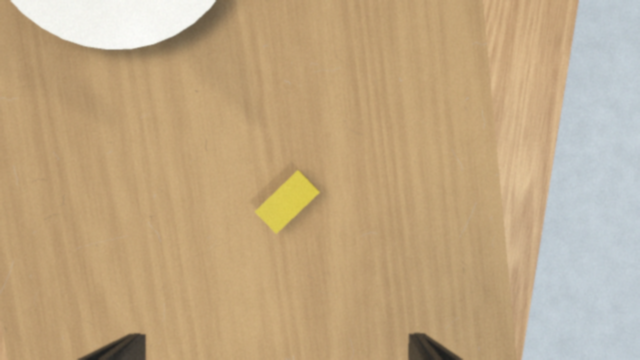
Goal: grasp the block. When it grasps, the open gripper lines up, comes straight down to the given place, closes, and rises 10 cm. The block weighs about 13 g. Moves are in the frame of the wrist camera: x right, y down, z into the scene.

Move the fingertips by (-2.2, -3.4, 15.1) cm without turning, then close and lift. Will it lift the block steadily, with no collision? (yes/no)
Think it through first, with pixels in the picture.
Open fingertips: (225, 201) and (326, 202)
Their height above the table: 0.5 cm
Way in: clear.
The fingers overlap it by 0.8 cm from their tips.
Width at the pads: 3.4 cm
Once gripped, the pads press on it about 10° from head-on.
Weight: about 13 g
Center of mass: (287, 201), 0.1 cm horizontally from the middle of where it's gripped
The pads can hold that.
Answer: yes
